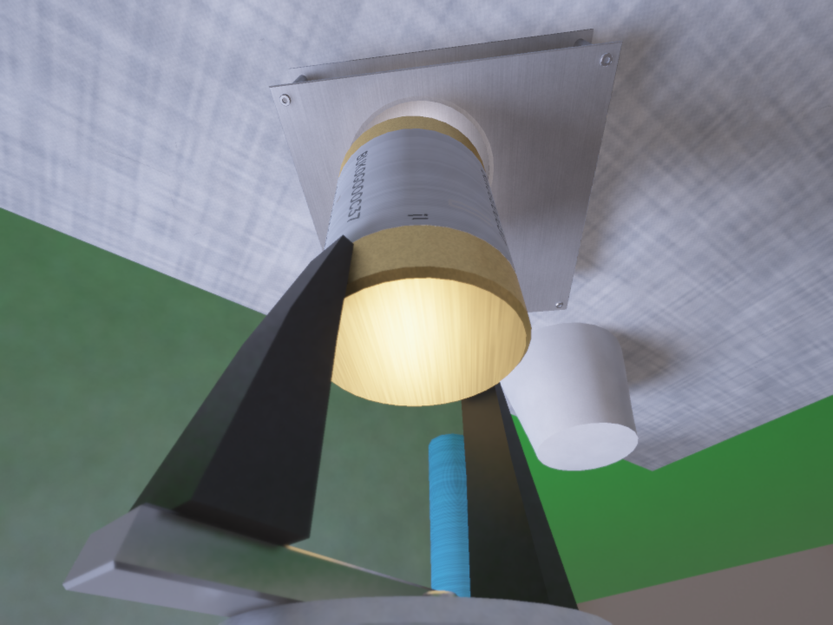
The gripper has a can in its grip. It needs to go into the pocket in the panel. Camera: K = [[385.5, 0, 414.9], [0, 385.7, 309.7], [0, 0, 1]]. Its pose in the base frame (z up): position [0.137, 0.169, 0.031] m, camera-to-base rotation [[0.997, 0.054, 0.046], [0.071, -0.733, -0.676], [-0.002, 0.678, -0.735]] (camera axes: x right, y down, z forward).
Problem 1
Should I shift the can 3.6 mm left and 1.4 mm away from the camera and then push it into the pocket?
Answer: No. That move goes the wrong way. Tilt the can's tail end 5° toward the camera, pivoting on its leading end. Shift the can 3.6 mm right and 1.4 mm away from the camera. Then guide it straight in.
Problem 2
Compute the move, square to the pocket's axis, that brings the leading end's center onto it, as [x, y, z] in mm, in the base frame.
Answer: [3.7, -1.1, 0.0]
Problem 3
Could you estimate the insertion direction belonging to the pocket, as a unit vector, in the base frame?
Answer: [0.00, 0.00, -1.00]
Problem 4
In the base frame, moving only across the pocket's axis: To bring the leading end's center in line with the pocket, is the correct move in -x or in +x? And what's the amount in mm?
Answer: +x, 3.7 mm
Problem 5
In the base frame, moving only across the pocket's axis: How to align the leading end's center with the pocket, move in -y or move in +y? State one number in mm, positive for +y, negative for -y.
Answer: -1.1
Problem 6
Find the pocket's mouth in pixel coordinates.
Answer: (420, 176)
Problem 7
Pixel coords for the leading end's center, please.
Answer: (412, 189)
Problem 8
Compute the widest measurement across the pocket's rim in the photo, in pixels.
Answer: 138 px
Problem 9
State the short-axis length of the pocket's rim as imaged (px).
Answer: 134 px
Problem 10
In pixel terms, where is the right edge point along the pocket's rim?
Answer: (488, 176)
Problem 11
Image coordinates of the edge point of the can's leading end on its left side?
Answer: (344, 190)
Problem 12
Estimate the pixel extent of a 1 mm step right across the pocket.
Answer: 2.1
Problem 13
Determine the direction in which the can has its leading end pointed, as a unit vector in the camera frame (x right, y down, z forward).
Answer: [-0.03, -0.74, 0.67]
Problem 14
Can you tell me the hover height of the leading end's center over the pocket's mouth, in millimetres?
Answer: 16.8 mm
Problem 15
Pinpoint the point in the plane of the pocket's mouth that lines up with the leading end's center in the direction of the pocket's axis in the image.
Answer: (412, 174)
